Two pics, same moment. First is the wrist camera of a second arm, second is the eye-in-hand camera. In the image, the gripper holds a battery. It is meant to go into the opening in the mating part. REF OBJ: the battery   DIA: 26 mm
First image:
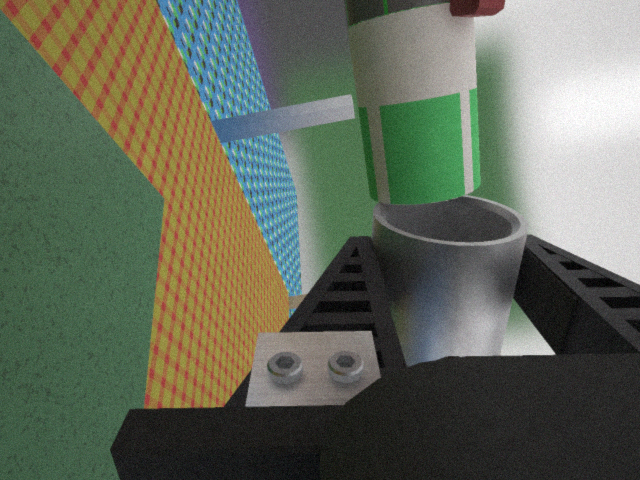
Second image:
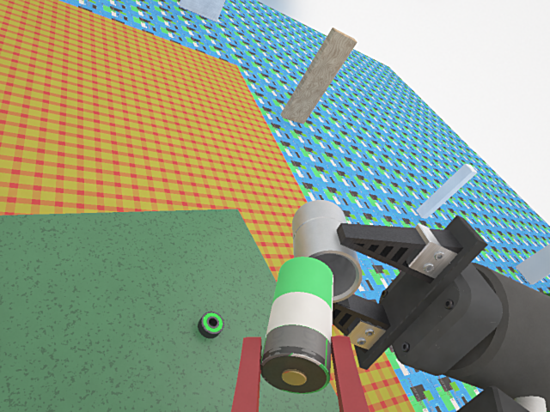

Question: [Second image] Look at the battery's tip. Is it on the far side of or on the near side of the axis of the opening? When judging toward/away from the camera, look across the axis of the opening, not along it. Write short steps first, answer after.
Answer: The second image: leading end at [305, 276], opening at [328, 278]
The first image: leading end at [423, 189], opening at [447, 214]
Let g be the gap along the axis, d the offset away from the second image's camera, and s the offset to the right in the second image
s ≈ -10.7 mm
In the second image it looks -2.3 mm out along the axis: 0.64 g + 0.77 d + 0.04 s = -2.3
In the first image it looks 5.4 mm out along the axis: 0.94 g - 0.28 d - 0.19 s = 5.4
Solving: g = 2.3 mm, d = -4.3 mm
So: near side
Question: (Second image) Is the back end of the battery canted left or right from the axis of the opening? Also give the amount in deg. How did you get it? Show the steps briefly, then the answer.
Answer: Leading end at [305, 276]
50 mm back along its center line: [294, 375]
If it were straight, that would be at [314, 366]
The difference has a component of 21.5 px left
At about 2.78 px/mm, that's 21.5 / 2.78 = 7.7 mm
Its back end leans asin(7.7 / 50) = 9° that way, so its leading end points right
So: left, 9°
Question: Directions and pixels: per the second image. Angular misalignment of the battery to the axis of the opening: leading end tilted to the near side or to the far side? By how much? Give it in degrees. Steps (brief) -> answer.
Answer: Leading end at [305, 276]
50 mm back along its center line: [294, 375]
If it were straight, that would be at [314, 366]
The difference has a component of 8.9 px to the far side
At about 1.87 px/mm, that's 8.9 / 1.87 = 4.8 mm
Its back end leans asin(4.8 / 50) = 6° that way, so its leading end points to the near side
So: near side, 6°
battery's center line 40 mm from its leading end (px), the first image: [407, 5]
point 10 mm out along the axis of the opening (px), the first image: [453, 170]
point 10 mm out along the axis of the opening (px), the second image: [331, 291]
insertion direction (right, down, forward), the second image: [0.01, -0.47, 0.88]
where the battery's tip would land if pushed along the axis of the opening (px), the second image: [305, 273]
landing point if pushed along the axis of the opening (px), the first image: [422, 198]
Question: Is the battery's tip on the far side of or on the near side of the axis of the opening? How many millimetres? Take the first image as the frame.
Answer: far side, 9.9 mm
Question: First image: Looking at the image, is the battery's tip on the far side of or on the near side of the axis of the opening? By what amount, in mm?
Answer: far side, 9.9 mm
